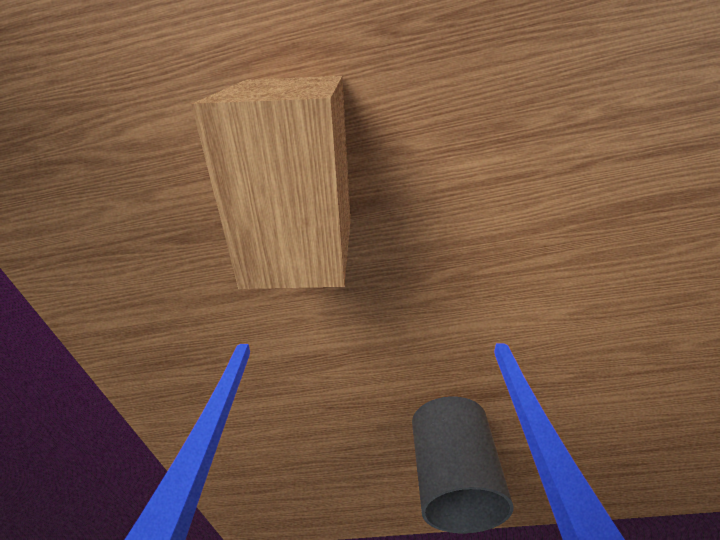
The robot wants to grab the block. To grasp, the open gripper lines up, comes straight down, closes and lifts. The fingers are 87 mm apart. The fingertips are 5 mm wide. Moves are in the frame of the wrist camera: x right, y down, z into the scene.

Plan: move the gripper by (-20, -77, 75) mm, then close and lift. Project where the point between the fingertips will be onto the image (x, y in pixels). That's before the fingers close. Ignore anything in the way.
(330, 180)

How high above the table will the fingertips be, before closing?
53 mm

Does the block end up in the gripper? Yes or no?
No

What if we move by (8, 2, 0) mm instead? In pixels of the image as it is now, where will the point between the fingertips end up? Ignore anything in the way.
(392, 352)

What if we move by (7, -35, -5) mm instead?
(392, 247)

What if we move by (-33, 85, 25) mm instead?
(290, 538)

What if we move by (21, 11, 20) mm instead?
(420, 363)
